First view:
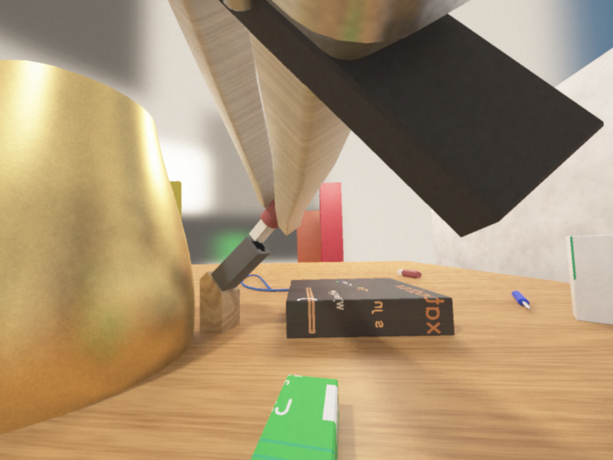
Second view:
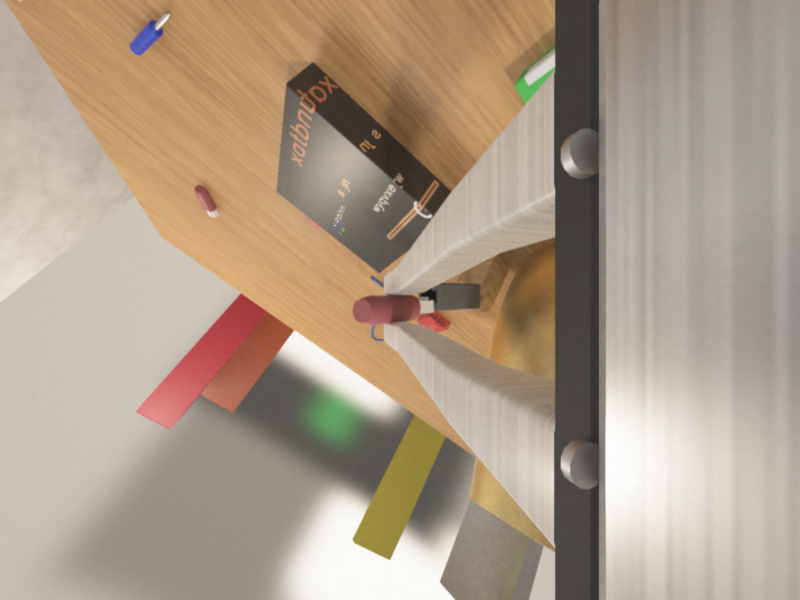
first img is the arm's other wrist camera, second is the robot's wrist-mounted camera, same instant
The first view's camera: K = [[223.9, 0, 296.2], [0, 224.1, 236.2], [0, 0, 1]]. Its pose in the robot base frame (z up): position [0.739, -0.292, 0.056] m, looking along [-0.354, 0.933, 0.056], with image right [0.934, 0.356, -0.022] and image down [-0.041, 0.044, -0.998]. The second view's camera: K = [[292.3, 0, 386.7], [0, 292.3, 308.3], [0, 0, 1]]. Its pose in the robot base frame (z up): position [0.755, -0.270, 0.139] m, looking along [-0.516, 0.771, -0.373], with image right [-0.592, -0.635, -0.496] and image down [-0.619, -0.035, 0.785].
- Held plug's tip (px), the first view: (256,236)
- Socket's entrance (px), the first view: (259,245)
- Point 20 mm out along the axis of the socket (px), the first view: (278,225)
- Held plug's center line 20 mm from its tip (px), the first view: (273,216)
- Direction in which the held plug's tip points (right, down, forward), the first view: [-0.64, 0.68, 0.36]
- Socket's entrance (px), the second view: (428,296)
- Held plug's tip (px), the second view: (425,306)
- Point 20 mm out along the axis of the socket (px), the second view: (402,297)
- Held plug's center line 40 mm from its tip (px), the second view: (376,310)
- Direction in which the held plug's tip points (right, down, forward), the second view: [0.67, -0.05, 0.74]
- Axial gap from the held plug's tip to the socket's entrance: 2 mm
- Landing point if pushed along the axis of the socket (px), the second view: (428,306)
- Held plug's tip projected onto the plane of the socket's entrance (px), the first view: (254,239)
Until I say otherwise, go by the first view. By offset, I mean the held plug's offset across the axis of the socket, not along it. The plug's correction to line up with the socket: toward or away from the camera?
Toward
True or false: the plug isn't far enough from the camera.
False
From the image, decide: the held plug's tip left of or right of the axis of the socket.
Left
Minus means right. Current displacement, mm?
5 mm
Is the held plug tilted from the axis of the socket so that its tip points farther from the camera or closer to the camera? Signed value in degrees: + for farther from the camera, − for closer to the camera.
8
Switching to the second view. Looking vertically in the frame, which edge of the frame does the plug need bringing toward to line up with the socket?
The top edge
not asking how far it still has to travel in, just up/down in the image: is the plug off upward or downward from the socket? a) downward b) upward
a
